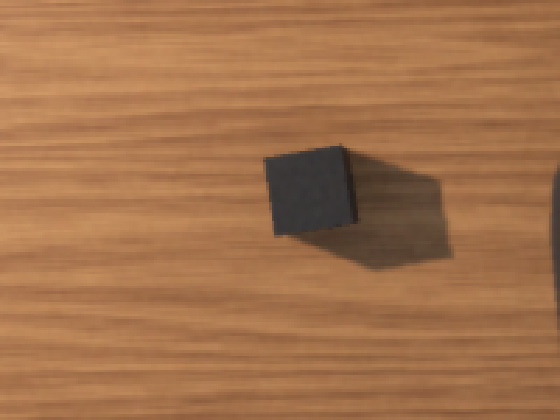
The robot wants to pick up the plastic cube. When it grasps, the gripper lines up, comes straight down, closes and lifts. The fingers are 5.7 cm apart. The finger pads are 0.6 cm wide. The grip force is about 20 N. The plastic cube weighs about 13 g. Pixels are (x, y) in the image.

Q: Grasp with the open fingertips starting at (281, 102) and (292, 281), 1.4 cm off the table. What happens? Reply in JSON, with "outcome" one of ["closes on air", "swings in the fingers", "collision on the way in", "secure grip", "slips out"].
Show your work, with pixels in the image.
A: Way in: clear.
The fingers overlap it by 1.0 cm from their tips.
Width at the pads: 2.4 cm
Once gripped, the pads press on it head-on.
Weight: about 13 g
Center of mass: (312, 191), 0.8 cm horizontally from the middle of where it's gripped
The pads can hold that.
Answer: {"outcome": "secure grip"}
